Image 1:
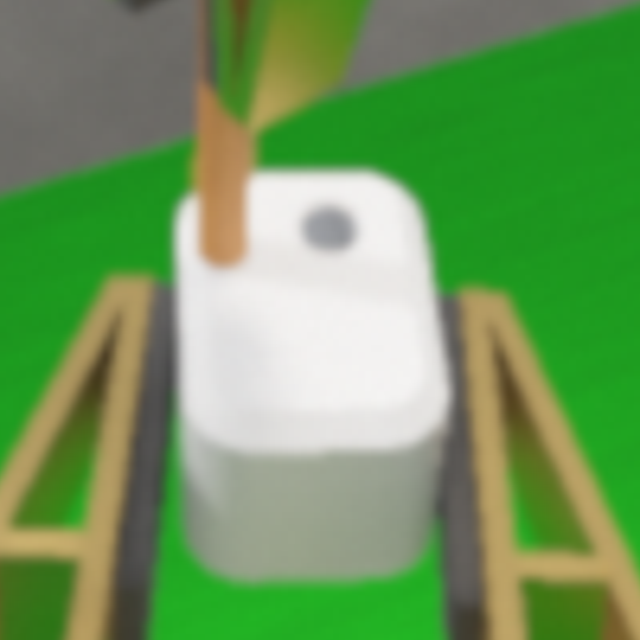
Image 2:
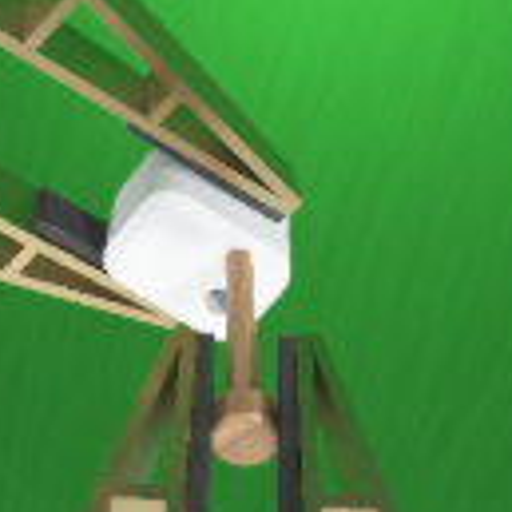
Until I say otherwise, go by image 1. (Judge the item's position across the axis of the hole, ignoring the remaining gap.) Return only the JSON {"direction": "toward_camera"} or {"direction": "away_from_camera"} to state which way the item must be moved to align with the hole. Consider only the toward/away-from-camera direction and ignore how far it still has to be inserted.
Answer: {"direction": "away_from_camera"}
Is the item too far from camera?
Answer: No
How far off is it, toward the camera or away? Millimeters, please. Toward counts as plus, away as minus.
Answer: +3 mm
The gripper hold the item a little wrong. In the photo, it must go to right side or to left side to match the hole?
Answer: Right side
